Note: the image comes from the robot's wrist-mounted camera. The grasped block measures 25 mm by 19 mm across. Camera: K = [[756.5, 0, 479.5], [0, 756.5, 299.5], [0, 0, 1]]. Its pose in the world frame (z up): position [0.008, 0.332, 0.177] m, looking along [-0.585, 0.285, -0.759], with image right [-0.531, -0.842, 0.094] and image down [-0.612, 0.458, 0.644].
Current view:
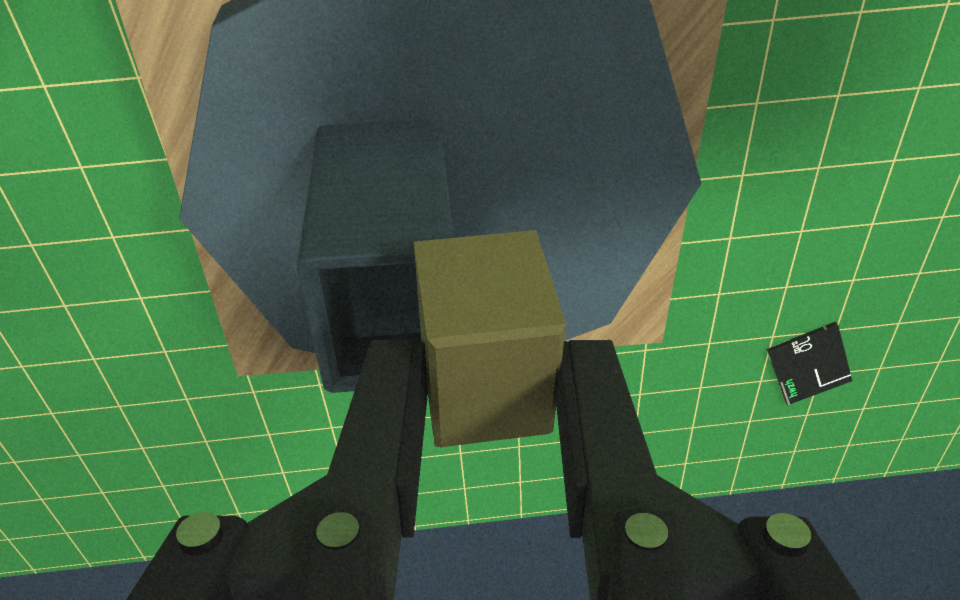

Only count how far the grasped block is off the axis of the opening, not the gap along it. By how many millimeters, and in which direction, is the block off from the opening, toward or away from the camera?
11 mm toward the camera

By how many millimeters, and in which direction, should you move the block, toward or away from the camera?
11 mm away from the camera

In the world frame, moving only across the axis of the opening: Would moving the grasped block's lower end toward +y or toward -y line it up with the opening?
+y

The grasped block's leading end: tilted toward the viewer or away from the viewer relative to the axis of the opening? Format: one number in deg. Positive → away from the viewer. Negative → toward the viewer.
-4

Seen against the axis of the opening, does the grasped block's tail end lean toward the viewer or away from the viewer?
Away

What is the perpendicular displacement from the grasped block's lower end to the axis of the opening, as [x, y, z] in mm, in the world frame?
[-1.0, 19.2, 0.0]

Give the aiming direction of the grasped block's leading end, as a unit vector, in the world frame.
[0.09, 0.01, -1.00]

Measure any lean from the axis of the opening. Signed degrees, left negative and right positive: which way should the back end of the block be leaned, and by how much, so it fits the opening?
-3°

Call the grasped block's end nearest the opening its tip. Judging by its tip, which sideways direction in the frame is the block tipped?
Left

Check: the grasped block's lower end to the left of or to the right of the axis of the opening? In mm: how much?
Right, 16 mm

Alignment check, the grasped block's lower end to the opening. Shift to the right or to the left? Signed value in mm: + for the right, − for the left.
-16

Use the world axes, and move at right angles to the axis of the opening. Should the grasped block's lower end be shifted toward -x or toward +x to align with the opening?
-x

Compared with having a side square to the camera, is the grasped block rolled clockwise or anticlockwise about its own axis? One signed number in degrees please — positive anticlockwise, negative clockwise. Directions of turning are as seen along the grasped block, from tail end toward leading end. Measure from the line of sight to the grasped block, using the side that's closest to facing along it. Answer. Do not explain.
-8

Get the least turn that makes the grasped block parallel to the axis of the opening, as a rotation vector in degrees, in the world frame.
[0, 5, 0]

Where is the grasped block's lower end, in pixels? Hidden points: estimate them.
[474, 290]

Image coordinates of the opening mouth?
[385, 327]

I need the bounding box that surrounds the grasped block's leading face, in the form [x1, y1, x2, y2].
[419, 231, 528, 342]

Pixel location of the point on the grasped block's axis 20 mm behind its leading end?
[494, 382]

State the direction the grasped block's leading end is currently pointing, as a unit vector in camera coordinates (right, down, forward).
[-0.15, -0.69, 0.70]

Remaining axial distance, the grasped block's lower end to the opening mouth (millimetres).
4 mm

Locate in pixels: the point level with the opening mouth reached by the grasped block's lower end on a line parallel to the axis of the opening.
[472, 273]
